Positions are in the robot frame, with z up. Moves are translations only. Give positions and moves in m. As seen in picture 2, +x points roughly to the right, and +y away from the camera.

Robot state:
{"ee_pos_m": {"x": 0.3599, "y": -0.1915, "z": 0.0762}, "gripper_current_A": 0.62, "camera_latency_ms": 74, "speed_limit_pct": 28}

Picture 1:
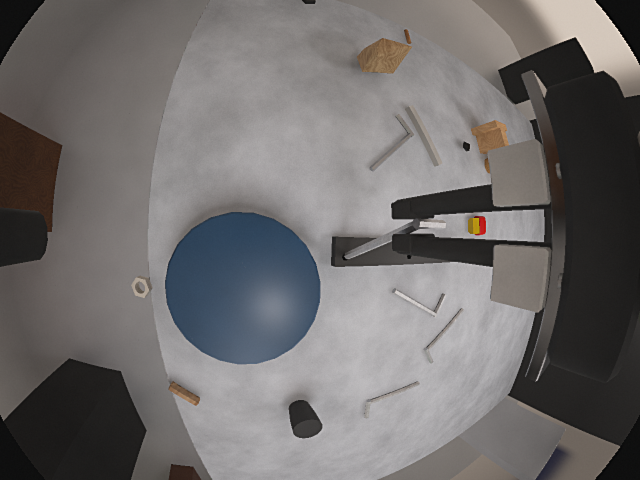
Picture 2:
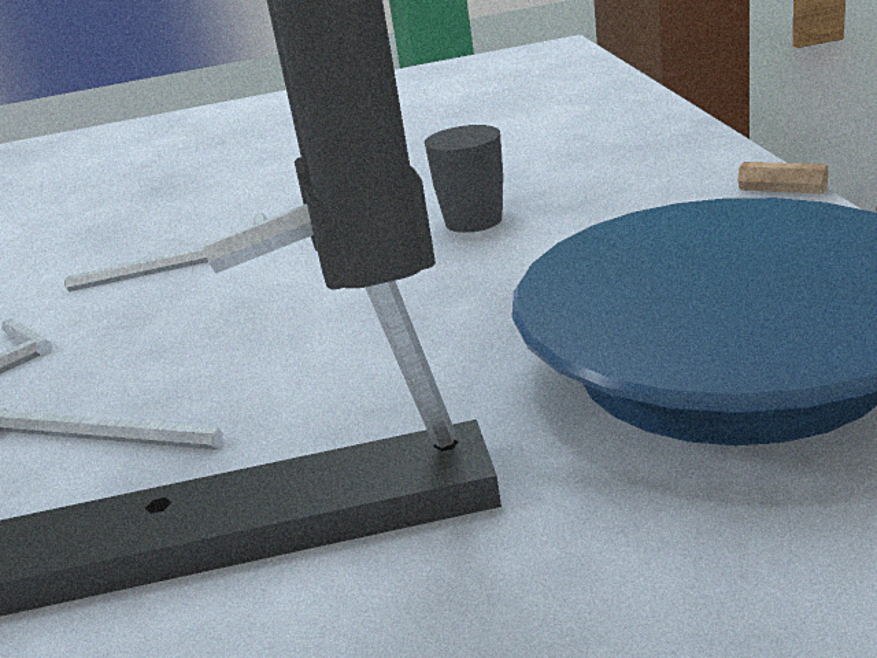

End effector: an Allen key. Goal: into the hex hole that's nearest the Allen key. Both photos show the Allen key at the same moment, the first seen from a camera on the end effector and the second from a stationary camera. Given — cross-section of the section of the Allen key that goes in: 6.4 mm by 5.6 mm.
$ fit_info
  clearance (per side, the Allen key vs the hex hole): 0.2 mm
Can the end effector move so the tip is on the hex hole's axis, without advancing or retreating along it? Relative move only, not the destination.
{"x": 0.0002, "y": 0.0013, "z": 0.0000}
